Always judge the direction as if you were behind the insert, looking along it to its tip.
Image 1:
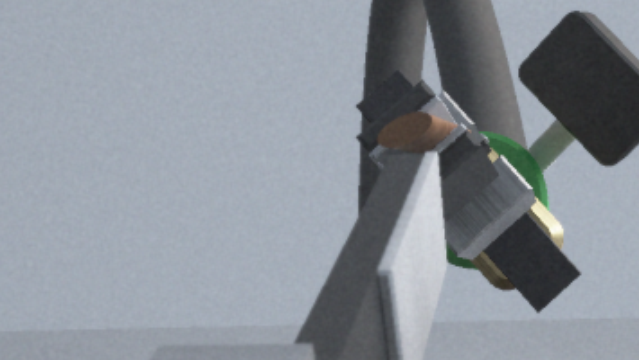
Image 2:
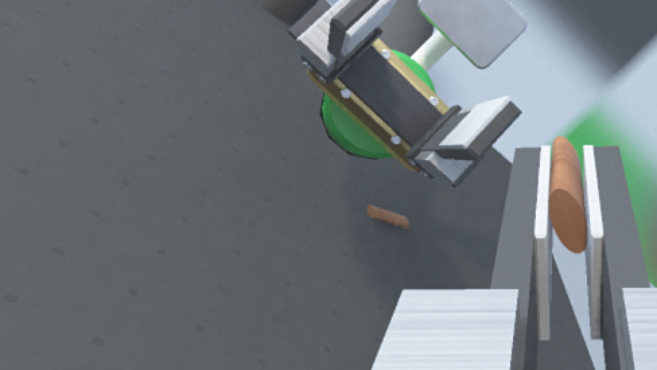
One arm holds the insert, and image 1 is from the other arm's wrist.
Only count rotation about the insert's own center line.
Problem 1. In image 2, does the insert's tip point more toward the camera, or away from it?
Away
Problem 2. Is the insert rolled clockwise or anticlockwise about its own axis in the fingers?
Anticlockwise
